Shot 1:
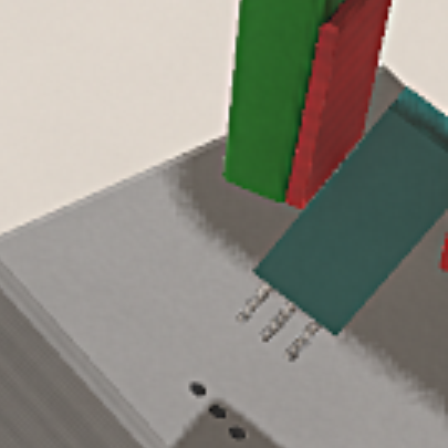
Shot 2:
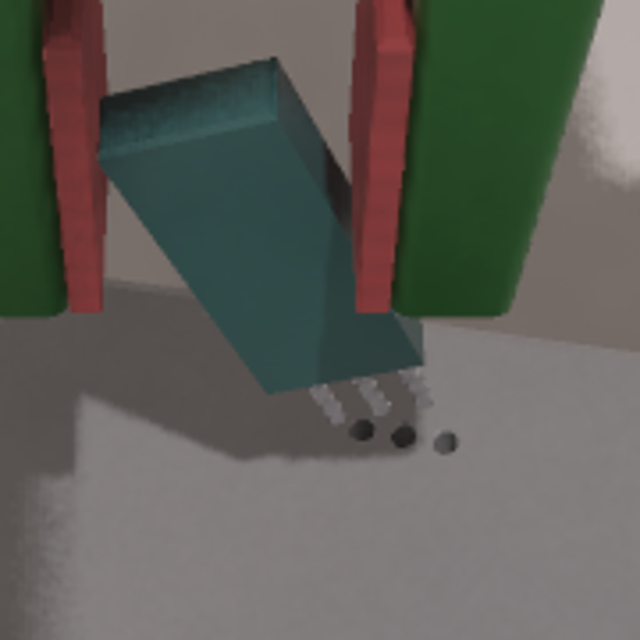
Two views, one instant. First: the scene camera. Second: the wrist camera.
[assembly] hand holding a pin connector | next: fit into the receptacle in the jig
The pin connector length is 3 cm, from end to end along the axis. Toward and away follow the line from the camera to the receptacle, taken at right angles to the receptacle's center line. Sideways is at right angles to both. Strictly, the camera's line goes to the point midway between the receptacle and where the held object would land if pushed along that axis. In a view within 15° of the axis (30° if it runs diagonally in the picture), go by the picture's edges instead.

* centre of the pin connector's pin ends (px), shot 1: (265, 337)
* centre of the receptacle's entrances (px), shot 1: (218, 410)
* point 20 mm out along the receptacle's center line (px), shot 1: (311, 267)
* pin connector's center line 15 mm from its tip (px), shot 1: (351, 236)
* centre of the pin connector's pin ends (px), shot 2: (381, 408)
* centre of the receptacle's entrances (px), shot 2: (403, 435)
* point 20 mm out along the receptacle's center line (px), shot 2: (325, 252)
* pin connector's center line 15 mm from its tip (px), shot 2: (292, 271)
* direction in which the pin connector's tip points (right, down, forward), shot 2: [0.35, 0.55, 0.76]
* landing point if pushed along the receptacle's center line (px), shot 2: (409, 473)
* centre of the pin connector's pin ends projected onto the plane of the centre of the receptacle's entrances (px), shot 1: (229, 392)

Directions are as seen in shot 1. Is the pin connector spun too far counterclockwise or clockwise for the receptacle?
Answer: Counterclockwise

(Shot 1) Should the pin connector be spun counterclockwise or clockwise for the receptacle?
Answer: Clockwise

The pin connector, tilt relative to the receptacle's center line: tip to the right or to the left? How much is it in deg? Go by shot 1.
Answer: 5° left

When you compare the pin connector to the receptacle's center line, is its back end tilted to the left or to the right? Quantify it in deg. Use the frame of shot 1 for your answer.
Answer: 5° right

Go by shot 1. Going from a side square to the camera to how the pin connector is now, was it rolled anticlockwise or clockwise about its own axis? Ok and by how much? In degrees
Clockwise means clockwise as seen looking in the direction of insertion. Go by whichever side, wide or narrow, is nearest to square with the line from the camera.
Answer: 1° anticlockwise

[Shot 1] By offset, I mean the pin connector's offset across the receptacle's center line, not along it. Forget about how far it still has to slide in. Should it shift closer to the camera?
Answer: Yes

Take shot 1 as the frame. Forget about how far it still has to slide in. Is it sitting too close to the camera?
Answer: No
